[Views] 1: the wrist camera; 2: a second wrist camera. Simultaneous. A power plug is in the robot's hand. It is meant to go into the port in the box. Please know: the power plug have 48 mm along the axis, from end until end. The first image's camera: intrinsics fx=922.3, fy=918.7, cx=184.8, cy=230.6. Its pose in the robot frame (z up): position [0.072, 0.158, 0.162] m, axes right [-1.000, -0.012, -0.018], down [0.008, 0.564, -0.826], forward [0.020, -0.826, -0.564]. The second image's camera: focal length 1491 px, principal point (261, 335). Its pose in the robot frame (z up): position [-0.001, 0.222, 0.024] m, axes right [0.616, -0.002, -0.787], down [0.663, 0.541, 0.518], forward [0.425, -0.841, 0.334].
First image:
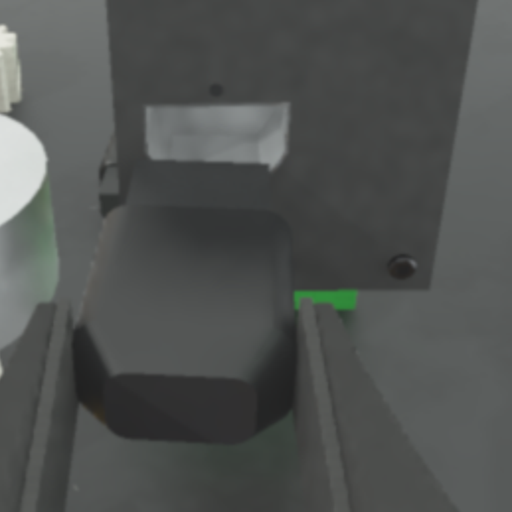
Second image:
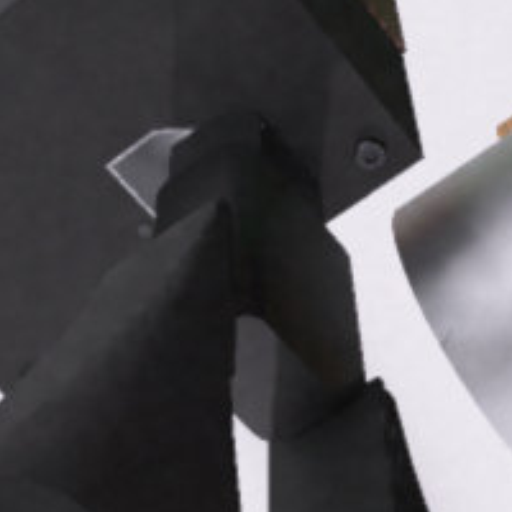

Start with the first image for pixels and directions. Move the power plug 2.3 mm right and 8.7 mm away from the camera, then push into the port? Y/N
No. That move goes the wrong way. Swing the power plug's rear end 3° right, pivoting on its tip. Shift the power plug 2.3 mm right and 8.7 mm towards the camera. Then slide it straight in.
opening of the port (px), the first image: (216, 145)
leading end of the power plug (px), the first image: (202, 195)
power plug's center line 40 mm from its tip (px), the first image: (184, 362)
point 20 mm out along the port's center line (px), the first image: (218, 216)
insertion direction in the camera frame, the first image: [0.01, -0.56, 0.83]
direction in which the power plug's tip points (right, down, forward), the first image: [0.07, -0.55, 0.83]
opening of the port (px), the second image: (195, 193)
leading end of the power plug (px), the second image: (252, 172)
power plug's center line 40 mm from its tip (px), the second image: (258, 339)
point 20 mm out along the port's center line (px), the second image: (189, 263)
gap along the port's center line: 0.8 mm
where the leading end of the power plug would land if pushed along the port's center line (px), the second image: (253, 169)
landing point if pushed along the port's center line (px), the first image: (202, 193)
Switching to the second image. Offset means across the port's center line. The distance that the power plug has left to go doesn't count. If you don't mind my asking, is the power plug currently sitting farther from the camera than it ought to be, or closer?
closer
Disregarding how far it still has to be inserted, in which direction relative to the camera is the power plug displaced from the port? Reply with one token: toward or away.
toward
